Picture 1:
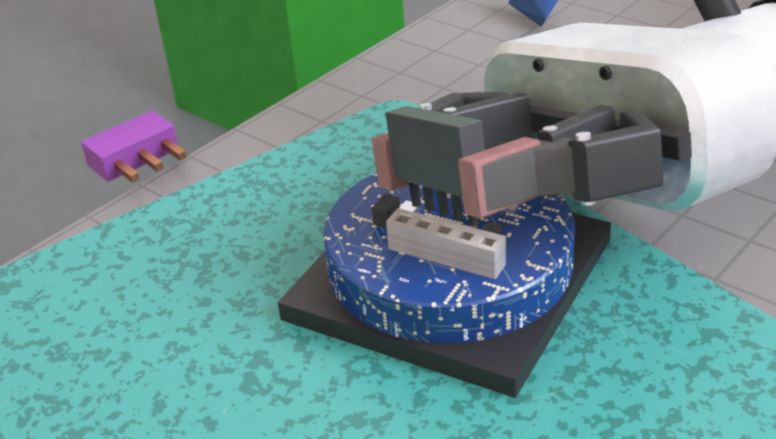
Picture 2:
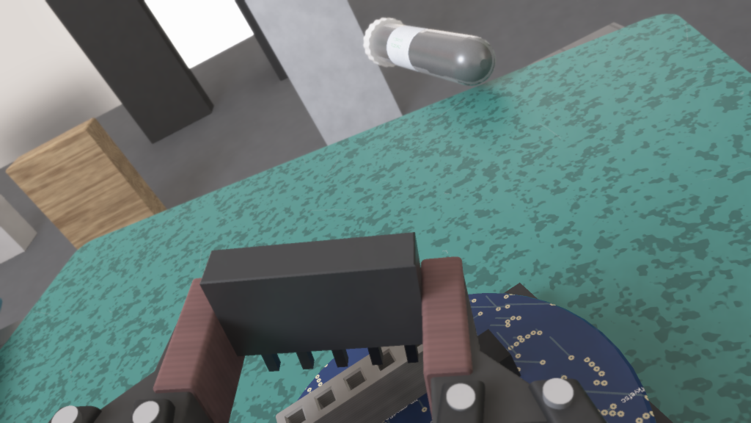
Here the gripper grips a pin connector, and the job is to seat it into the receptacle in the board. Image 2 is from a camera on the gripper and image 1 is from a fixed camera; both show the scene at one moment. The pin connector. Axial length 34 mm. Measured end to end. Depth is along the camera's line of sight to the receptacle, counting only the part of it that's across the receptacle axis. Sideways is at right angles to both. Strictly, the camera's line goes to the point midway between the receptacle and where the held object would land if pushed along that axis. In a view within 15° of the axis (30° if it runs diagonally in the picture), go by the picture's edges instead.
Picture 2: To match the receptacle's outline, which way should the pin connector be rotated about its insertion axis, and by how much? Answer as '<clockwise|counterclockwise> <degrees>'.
counterclockwise 26
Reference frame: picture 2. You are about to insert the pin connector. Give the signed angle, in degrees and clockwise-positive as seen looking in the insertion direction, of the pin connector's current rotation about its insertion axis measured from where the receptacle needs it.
+26°
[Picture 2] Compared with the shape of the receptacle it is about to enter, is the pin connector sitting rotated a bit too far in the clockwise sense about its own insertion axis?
Yes
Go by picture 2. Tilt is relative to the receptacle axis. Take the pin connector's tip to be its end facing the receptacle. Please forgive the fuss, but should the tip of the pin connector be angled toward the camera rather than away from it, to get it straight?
Yes
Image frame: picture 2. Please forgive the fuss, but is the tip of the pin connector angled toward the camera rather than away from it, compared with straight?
No
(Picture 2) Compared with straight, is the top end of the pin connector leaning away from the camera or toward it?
Toward
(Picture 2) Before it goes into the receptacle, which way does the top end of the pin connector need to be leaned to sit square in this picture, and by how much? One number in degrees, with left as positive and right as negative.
10°
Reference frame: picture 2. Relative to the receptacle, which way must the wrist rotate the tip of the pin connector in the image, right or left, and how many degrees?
Right, 10 degrees
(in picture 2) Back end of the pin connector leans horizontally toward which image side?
Right
